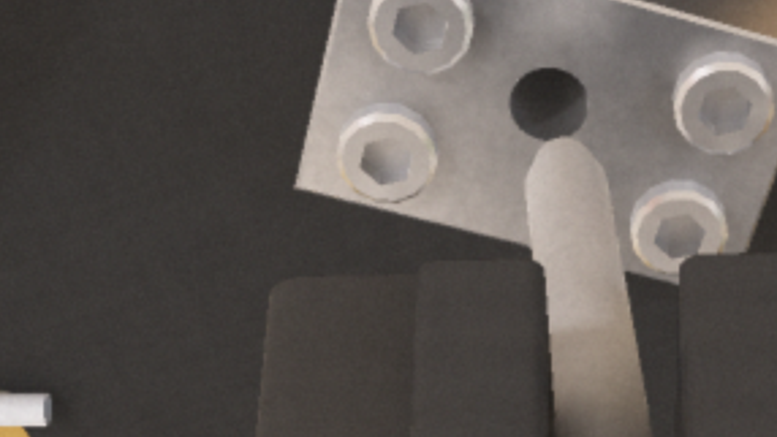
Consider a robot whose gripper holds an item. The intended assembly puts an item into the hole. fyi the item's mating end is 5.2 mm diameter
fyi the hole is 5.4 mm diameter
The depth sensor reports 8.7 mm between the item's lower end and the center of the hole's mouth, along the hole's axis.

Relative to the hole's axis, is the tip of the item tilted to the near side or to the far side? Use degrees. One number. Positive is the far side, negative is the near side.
-1.0
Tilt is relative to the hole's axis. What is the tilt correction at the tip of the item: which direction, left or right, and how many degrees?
Right, 3.6°
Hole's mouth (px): (549,104)
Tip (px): (563,163)
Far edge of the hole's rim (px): (549,140)
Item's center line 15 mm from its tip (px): (580,284)
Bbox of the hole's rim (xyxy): [509, 67, 588, 140]
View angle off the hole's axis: 24.9°
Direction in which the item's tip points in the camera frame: [-0.11, -0.60, 0.79]
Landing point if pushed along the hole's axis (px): (562,104)
